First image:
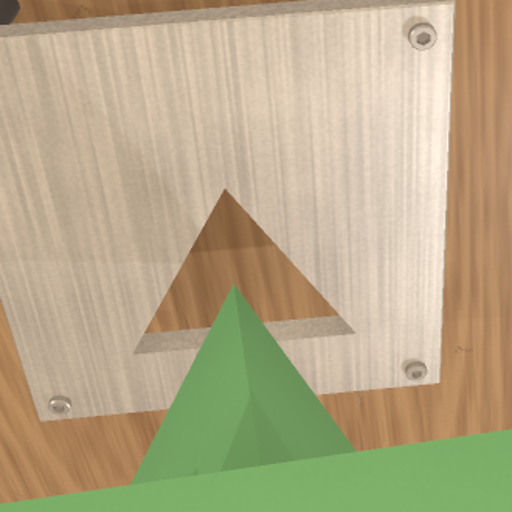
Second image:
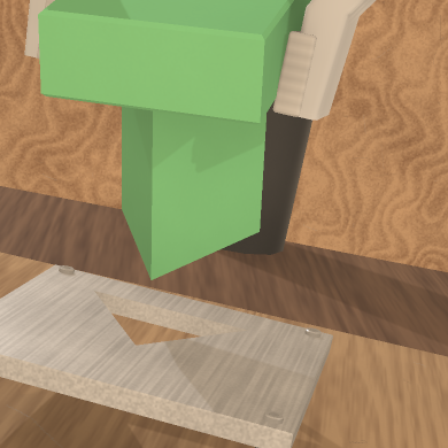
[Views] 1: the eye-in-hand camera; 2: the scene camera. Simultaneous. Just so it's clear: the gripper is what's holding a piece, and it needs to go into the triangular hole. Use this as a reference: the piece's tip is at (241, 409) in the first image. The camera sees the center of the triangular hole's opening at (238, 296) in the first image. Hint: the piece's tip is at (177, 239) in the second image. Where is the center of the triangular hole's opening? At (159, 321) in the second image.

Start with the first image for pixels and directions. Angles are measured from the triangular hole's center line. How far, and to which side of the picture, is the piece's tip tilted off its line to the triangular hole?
4° to the left
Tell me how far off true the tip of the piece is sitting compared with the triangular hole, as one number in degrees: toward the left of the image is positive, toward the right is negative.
4°
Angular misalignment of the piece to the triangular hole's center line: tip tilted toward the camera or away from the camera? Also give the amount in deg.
away, 18°
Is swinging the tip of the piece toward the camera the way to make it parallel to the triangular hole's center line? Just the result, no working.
yes
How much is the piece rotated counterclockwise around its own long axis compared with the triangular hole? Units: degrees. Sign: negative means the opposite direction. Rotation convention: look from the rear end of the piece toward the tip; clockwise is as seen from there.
-3
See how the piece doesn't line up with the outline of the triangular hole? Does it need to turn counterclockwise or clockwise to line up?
counterclockwise
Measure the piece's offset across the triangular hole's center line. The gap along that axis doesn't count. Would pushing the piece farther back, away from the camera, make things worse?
Yes
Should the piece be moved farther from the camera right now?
No
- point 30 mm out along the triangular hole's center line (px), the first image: (238, 437)
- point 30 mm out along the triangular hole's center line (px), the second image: (181, 214)
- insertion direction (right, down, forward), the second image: [-0.19, 0.95, 0.25]
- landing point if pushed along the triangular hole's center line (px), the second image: (161, 317)
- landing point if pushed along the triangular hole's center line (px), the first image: (241, 309)
